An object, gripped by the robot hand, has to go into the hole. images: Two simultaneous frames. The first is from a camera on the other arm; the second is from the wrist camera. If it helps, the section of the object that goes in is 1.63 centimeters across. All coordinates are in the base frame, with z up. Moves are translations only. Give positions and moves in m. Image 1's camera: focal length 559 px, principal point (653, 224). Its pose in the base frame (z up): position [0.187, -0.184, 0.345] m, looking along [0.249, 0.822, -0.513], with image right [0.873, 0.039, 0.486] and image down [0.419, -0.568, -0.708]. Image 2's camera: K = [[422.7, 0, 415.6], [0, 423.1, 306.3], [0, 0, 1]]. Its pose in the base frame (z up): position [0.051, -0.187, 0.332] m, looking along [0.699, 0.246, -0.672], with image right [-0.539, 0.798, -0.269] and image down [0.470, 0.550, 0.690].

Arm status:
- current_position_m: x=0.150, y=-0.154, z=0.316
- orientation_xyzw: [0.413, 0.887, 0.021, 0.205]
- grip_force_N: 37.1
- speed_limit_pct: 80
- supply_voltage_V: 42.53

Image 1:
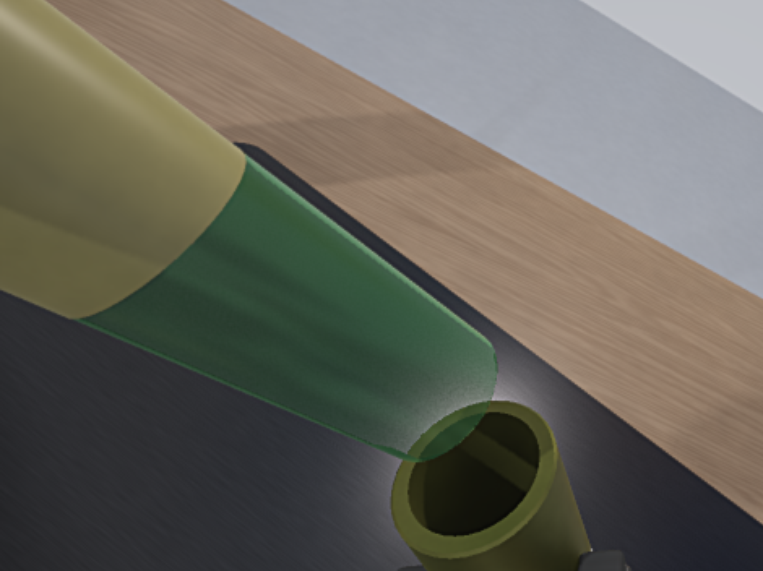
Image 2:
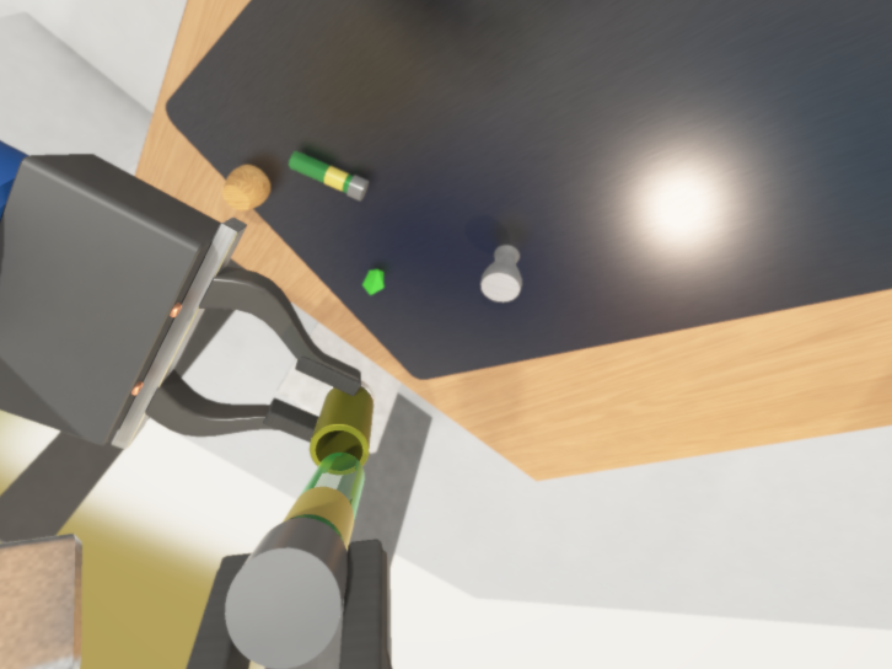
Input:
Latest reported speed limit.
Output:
80%

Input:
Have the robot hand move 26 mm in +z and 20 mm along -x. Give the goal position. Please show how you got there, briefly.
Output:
Now at x=0.150, y=-0.154, z=0.316
Move by x=-0.020, y=0.000, z=0.026
x: 0.150 - 0.020 = 0.130
y: -0.154 + 0.000 = -0.154
z: 0.316 + 0.026 = 0.342
=> x=0.130, y=-0.154, z=0.342

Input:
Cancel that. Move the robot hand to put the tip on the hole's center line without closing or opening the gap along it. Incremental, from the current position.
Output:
x=0.001, y=-0.002, z=0.000
